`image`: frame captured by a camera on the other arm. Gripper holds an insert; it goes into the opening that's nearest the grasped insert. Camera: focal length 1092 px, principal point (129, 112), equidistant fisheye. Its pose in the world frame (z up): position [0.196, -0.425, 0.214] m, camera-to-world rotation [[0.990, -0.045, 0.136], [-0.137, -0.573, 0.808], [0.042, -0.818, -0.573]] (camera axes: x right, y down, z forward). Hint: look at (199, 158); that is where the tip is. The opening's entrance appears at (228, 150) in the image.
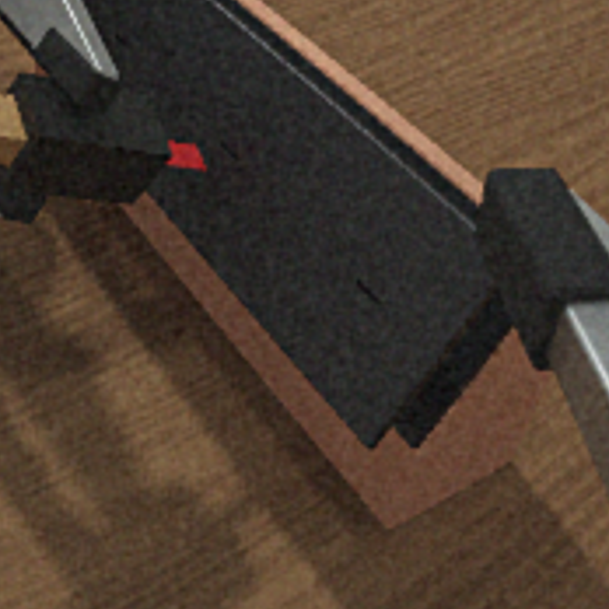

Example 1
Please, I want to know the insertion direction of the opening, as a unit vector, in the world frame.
[0.80, 0.30, -0.53]
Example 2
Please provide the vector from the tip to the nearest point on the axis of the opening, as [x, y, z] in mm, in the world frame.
[3.9, -2.2, 4.7]
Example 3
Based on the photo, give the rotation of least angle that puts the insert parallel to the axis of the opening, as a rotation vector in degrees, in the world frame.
[-1, 8, 3]
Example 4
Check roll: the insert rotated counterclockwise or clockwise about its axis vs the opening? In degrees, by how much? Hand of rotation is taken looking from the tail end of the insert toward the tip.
Unclear from this view: probably between 21 degrees clockwise and 15 degrees counterclockwise. I'd look again from closer, or from another side.
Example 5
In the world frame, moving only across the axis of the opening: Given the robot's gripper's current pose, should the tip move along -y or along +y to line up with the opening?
-y
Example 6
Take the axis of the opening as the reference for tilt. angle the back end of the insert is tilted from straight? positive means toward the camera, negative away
-6°
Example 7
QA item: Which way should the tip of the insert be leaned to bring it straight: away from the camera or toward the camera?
The tip should be leaned 6° away from the camera.
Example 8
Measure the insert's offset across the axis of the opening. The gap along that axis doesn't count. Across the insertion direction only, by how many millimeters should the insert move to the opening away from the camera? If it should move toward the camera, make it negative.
-5.3 mm
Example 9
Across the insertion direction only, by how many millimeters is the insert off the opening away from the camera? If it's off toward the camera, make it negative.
+5.3 mm
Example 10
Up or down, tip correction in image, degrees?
Down 6°
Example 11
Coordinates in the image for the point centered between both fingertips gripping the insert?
(62, 152)
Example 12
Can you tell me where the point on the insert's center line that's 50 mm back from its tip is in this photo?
(15, 131)
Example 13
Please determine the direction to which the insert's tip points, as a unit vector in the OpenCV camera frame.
[0.81, 0.14, 0.56]
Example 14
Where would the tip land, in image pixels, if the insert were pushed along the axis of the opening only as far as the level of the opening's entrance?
(208, 161)
